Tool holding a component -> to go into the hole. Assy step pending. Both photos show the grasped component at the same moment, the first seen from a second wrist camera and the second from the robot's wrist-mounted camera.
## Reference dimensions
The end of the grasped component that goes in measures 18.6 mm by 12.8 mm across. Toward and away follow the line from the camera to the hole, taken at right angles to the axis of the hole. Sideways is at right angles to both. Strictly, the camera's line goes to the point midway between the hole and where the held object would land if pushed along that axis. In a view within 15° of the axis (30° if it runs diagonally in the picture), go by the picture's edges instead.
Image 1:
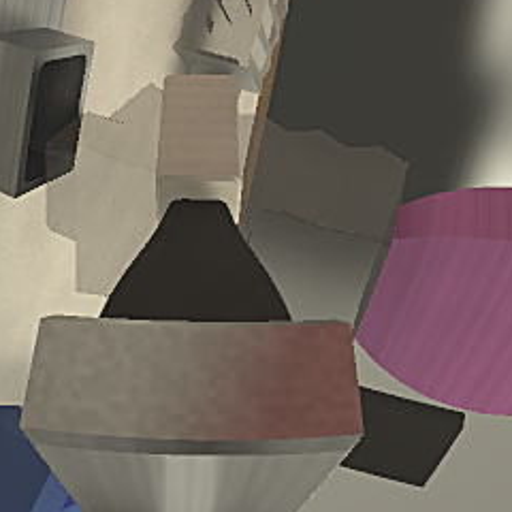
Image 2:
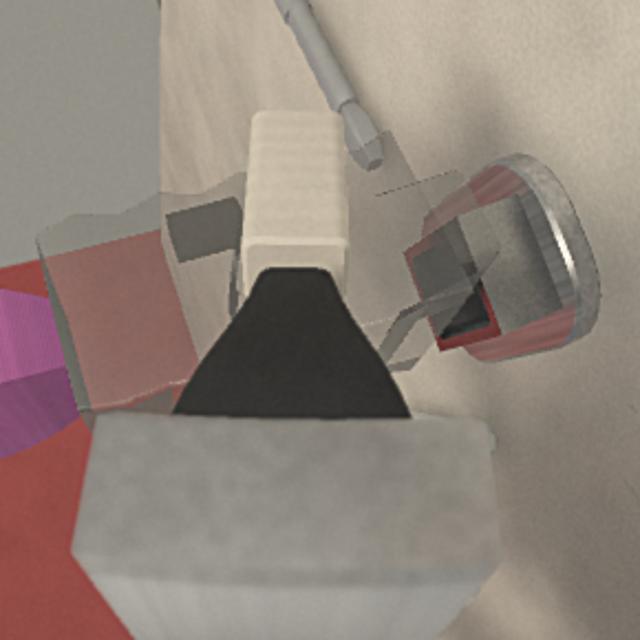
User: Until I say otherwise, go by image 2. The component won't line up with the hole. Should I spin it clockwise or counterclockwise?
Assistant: Spin it 14° clockwise.
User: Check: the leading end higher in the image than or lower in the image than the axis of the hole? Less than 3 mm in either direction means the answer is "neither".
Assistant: Higher
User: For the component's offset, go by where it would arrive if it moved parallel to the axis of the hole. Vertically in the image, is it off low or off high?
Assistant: High
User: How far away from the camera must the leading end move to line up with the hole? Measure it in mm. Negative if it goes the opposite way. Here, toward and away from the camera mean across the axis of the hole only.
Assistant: 10.4
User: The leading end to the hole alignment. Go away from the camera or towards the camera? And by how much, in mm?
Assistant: Away, 10.4 mm
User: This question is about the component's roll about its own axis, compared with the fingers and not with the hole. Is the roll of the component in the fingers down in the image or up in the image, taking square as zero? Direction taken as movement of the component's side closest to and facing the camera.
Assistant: Down
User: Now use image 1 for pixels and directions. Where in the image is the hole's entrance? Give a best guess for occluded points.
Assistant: (56, 117)
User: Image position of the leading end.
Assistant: (65, 170)
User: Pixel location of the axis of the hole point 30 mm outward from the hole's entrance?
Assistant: (236, 177)
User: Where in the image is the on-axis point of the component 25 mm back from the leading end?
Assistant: (202, 220)
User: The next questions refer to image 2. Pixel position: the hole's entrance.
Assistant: (448, 290)
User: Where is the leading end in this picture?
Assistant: (461, 238)
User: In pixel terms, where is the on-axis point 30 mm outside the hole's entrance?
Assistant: (254, 357)
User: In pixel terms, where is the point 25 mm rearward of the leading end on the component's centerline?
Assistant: (289, 297)
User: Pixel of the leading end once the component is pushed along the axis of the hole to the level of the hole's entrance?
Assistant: (462, 238)
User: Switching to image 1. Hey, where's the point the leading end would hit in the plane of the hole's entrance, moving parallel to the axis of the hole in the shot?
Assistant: (65, 169)
